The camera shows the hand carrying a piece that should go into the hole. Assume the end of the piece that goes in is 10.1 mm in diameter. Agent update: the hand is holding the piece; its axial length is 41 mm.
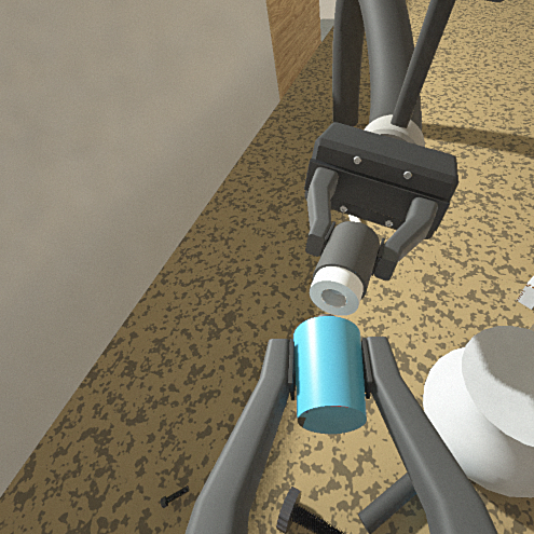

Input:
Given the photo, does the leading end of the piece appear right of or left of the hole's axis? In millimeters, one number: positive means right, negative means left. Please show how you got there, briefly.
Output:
Tip at (326, 320), hole at (333, 298)
Gap along the axis ≈ 11.3 mm
Pushed straight in, it lands at (333, 300)
Its miss has a component of 0.8 px right
Scale that way ≈ 2.25 px/mm
Offset = 0.8 / 2.25 = 0.4 mm
Answer: 0.4

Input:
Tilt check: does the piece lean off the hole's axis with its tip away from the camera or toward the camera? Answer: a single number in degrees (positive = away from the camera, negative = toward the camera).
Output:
4

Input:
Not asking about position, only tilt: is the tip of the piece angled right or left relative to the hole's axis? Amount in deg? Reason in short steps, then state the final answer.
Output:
Tip at (326, 320)
30 mm back along its center line: (330, 389)
If it were straight, that would be at (302, 385)
The difference has a component of 27.6 px right
At about 2.8 px/mm, that's 27.6 / 2.8 = 9.9 mm
Its tail end leans asin(9.9 / 30) = 19° that way, so its tip points left
Answer: 19° left

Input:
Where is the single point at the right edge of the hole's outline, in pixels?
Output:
(345, 303)
